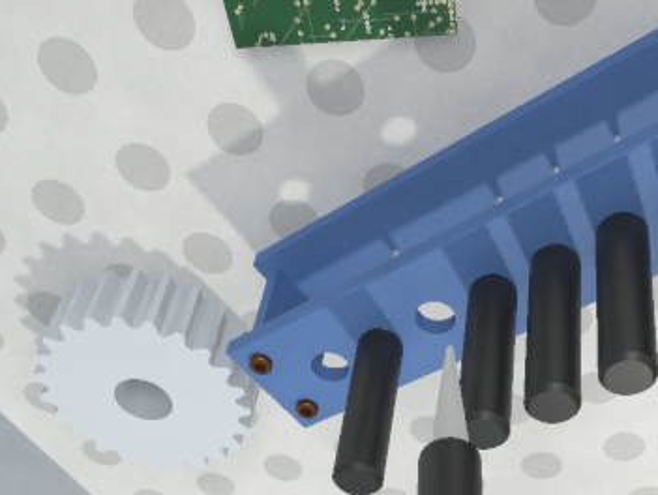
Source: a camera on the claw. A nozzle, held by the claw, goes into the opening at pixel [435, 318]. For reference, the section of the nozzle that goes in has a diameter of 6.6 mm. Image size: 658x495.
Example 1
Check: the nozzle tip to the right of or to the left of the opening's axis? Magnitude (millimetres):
3 mm right

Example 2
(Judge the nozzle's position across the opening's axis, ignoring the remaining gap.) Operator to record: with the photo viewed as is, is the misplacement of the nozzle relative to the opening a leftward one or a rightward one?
Rightward

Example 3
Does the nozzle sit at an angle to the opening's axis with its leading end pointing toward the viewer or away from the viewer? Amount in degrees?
10° away

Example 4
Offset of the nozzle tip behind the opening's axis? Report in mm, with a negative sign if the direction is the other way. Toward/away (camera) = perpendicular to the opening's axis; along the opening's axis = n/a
-15

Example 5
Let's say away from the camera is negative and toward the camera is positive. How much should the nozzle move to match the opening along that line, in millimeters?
-15 mm
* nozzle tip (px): (449, 348)
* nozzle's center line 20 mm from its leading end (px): (449, 417)
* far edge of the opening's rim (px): (433, 333)
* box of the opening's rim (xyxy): [414, 302, 455, 333]
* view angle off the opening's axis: 41°
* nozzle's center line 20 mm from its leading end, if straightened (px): (440, 432)
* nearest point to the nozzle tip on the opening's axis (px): (424, 406)
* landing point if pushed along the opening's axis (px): (459, 259)
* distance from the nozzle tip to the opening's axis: 16 mm
